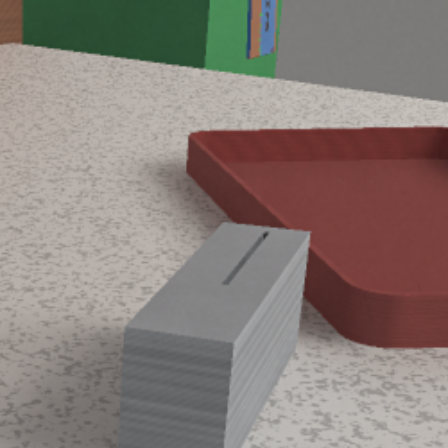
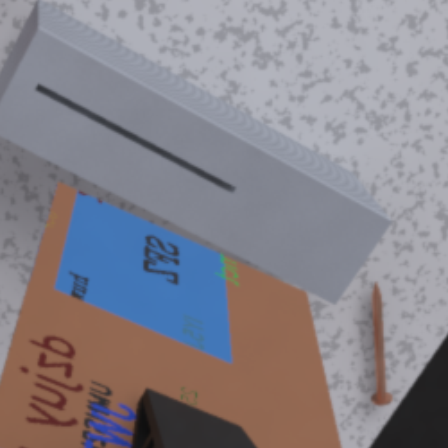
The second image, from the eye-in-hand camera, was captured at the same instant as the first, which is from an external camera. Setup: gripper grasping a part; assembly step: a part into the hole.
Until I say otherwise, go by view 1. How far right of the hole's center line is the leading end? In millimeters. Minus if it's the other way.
-1.3
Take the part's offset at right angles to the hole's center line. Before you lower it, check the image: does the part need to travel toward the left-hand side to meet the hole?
No
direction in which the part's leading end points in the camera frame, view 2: [0.00, -0.46, 0.89]
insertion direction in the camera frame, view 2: [-0.12, -0.44, 0.89]
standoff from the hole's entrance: 56.1 mm
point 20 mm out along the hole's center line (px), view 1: [254, 187]
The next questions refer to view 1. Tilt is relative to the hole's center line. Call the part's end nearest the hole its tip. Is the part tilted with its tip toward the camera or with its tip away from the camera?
It's tilted 6.2° with its tip toward the camera.
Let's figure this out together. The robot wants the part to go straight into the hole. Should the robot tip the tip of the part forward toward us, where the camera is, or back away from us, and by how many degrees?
Back away from us, 6.2 degrees.
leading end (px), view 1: [262, 55]
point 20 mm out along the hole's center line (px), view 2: [146, 167]
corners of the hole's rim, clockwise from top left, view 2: [40, 84], [234, 186], [230, 192], [37, 91]
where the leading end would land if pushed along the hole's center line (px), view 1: [241, 261]
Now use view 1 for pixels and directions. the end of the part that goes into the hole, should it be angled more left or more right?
left
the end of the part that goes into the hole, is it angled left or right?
right
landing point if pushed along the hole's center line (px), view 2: [156, 151]
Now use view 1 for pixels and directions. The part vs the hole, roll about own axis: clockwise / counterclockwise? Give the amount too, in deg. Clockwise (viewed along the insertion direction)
counterclockwise, 4.6 degrees
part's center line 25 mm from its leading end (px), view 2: [184, 298]
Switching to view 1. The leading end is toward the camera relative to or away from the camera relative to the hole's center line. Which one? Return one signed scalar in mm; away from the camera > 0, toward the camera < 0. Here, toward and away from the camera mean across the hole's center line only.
-4.8
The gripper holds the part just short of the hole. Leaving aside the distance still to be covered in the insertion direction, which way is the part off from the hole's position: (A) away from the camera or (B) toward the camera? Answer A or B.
B
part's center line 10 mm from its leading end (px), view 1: [263, 15]
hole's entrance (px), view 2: [138, 140]
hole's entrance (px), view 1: [247, 256]
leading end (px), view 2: [184, 239]
